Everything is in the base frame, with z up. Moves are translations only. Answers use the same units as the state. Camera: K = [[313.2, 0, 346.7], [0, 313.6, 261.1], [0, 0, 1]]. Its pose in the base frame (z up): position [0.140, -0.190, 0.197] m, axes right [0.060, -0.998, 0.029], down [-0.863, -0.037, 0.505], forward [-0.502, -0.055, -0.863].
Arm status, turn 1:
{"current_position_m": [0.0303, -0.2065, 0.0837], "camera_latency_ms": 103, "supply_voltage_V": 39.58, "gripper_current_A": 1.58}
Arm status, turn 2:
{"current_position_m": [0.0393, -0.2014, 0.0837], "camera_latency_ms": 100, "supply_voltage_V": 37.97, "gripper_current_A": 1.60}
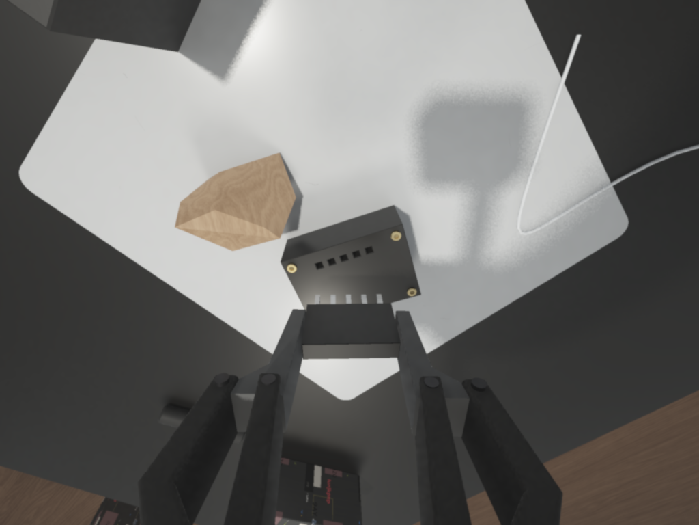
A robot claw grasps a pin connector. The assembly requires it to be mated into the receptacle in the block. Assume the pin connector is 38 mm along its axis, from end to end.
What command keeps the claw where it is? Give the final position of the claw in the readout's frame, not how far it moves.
[0.0393, -0.2014, 0.0837]

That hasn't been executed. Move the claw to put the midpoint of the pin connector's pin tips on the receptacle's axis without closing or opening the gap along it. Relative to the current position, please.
[0.0046, 0.0019, 0.0000]
